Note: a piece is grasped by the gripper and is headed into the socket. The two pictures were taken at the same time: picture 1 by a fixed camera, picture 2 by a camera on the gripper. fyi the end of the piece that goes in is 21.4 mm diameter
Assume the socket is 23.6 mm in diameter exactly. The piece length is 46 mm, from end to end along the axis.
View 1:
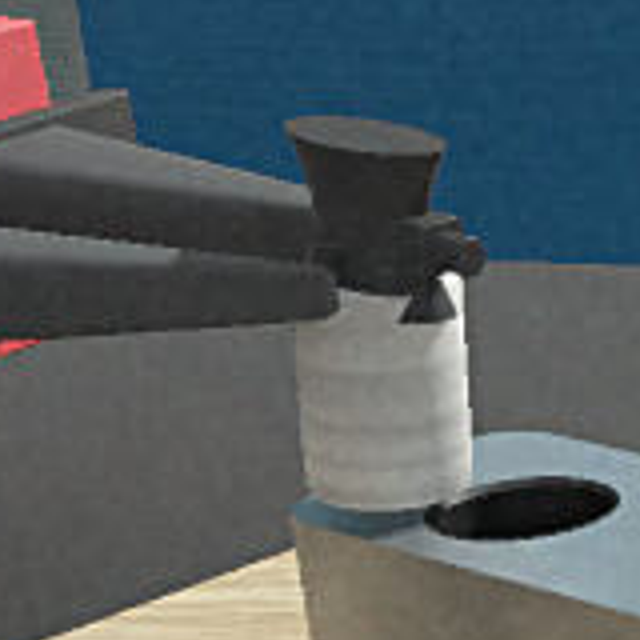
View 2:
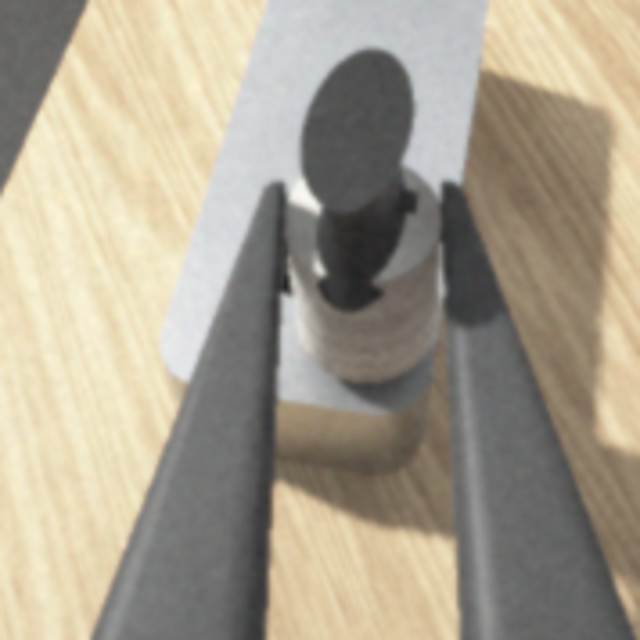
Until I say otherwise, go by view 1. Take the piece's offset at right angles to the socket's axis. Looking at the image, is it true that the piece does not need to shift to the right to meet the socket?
No
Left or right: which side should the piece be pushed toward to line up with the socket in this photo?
right
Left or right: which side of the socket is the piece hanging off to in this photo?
left
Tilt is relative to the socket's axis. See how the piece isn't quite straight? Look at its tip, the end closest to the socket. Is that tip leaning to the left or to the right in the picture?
Left
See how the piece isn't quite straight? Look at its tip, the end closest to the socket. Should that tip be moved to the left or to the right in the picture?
Right
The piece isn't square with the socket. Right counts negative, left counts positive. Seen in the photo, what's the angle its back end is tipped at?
-4°
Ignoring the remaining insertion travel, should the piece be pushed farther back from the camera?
No.
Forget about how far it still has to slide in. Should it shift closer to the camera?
Yes
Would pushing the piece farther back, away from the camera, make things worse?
Yes
